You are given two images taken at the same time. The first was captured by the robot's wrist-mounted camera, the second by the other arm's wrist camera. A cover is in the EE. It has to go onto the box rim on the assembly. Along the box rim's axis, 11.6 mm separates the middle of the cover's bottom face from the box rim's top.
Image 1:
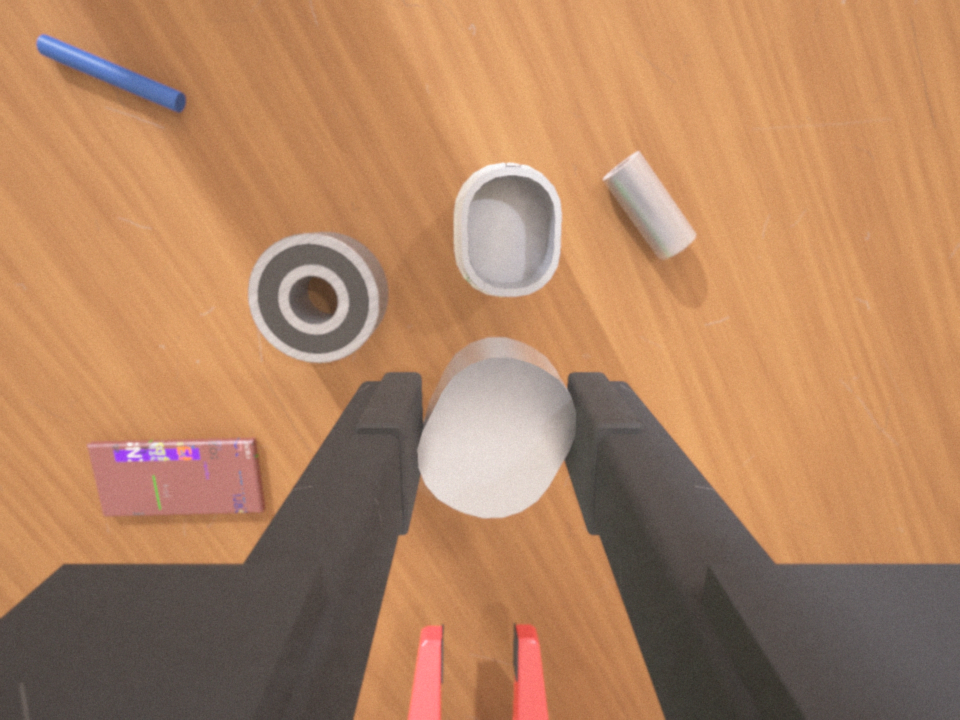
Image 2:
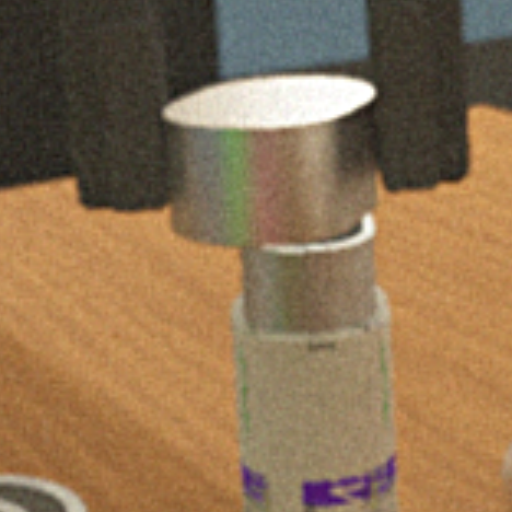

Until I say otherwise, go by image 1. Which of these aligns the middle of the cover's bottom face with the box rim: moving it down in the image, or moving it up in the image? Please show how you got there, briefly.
Leading end at [492, 409], box rim at [511, 233]
Gap along the axis ≈ 11.6 mm
Pushed straight on, it lands at [490, 391]
Its miss has a component of 157.4 px down in the image
Scale that way ≈ 4.51 px/mm
Offset = 157.4 / 4.51 = 34.9 mm
Answer: Up
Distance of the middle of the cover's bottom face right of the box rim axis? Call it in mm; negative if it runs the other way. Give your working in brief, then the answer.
Leading end at [492, 409], box rim at [511, 233]
Gap along the axis ≈ 11.6 mm
Pushed straight on, it lands at [490, 391]
Its miss has a component of 19.4 px left
Scale that way ≈ 4.56 px/mm
Offset = 19.4 / 4.56 = 4.3 mm
Answer: -4.3
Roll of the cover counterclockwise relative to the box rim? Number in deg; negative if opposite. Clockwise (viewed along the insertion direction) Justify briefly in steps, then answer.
Across its leading end, its midline runs from [437, 384] to [546, 433]
Matched to the box rim, that would run from [431, 409] to [553, 409]
So it's rolled about 26° clockwise
Answer: -26
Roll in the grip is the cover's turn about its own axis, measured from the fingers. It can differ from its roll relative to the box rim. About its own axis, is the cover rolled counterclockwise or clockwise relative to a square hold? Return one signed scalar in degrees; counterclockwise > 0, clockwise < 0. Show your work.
Across its leading end, its midline runs from [437, 384] to [546, 433]
Square in the fingers, that would run from [431, 409] to [553, 409]
So it's rolled about 26° clockwise
Answer: -26
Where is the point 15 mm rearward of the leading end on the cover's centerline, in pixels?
[496, 439]
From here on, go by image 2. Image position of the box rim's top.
[305, 225]
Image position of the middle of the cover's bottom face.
[276, 215]
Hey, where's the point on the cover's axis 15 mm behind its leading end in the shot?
[270, 107]
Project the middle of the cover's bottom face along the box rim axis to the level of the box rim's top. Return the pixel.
[280, 297]
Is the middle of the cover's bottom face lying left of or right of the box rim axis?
Left
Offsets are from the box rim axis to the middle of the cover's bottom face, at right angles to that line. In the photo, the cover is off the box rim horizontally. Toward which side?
The left side
